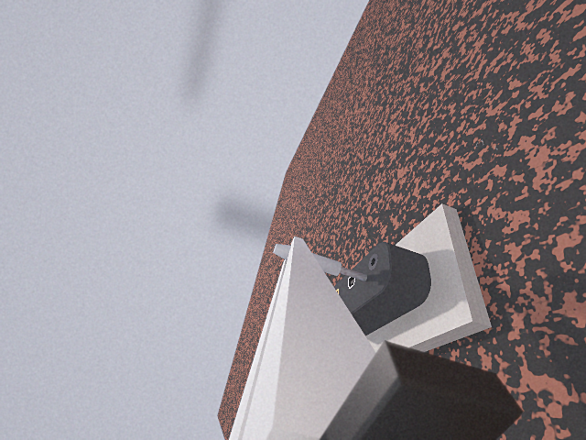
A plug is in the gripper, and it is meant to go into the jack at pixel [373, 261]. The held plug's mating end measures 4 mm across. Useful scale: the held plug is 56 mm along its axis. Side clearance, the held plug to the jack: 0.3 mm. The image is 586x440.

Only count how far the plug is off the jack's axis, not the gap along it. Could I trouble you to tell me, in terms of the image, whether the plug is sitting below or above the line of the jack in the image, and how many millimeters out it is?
Below, 10.3 mm
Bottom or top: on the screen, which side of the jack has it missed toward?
bottom
